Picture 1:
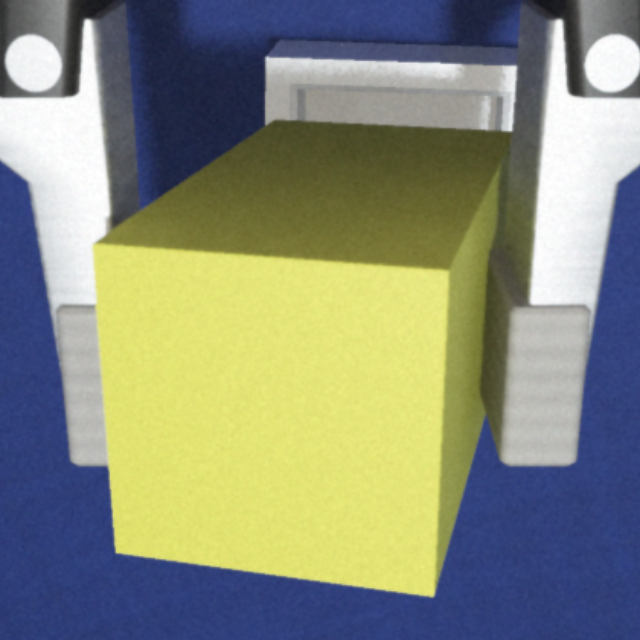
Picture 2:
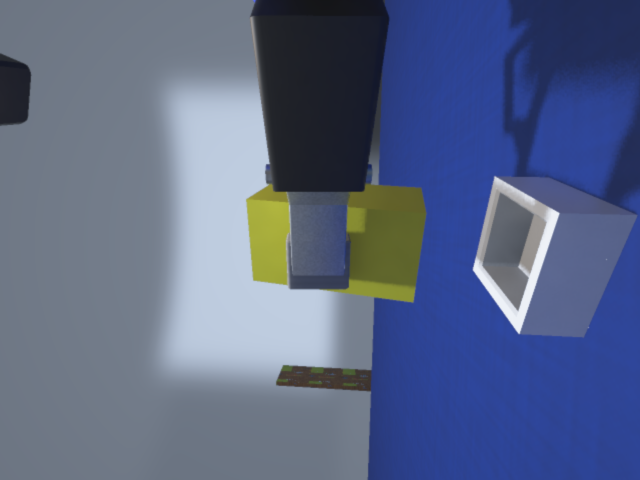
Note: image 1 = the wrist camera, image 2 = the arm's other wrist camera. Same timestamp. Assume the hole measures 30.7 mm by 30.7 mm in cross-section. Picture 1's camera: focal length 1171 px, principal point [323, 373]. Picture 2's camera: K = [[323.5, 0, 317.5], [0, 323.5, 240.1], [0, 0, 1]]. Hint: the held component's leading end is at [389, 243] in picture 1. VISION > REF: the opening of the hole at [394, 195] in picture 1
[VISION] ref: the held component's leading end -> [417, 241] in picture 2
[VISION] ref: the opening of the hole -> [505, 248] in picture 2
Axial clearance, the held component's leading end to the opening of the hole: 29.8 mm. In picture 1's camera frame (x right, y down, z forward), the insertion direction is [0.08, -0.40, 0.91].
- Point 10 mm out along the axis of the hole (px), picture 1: [393, 213]
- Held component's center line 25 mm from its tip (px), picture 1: [346, 307]
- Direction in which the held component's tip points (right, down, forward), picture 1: [0.24, -0.38, 0.89]
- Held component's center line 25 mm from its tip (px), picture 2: [346, 234]
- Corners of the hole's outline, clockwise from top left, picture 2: [497, 192], [544, 223], [515, 312], [479, 265]
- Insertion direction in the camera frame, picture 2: [1.00, 0.03, -0.07]
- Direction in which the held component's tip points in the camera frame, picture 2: [0.97, 0.10, -0.21]
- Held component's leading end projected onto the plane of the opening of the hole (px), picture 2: [506, 244]
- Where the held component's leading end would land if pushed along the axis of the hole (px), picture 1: [394, 185]
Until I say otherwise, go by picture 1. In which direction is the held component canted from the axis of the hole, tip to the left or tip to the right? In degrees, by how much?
9 degrees right
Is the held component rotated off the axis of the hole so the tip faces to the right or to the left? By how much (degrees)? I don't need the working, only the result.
9 degrees right
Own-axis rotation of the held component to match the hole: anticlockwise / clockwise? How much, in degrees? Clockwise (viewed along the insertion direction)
1 degree clockwise
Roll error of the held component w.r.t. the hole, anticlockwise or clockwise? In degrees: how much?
1 degree anticlockwise
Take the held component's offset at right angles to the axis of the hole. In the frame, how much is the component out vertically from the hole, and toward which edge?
2 mm, toward the top edge
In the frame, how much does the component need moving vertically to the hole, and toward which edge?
2 mm, toward the bottom edge
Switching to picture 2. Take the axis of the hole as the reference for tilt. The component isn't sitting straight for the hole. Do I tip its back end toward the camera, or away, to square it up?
Toward
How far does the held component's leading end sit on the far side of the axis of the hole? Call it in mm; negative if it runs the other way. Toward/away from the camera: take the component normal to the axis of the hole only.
-1
